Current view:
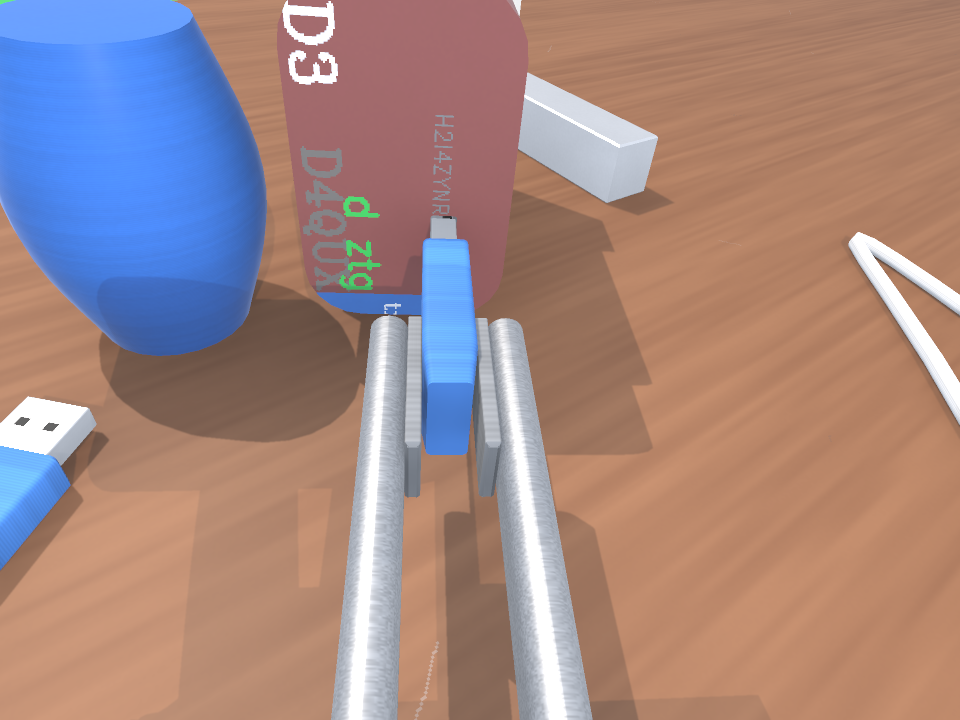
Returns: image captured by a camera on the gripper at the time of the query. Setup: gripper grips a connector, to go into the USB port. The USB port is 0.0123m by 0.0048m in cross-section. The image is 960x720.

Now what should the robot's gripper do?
It's lined up and straight, so push it straight in.
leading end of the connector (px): (442, 245)
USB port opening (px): (442, 244)
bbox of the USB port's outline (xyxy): [429, 215, 457, 272]
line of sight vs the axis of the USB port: 32 deg

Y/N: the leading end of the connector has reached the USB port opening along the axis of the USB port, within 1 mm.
yes
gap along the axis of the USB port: 0 mm
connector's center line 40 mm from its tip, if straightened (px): (447, 395)
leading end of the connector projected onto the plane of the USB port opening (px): (442, 245)
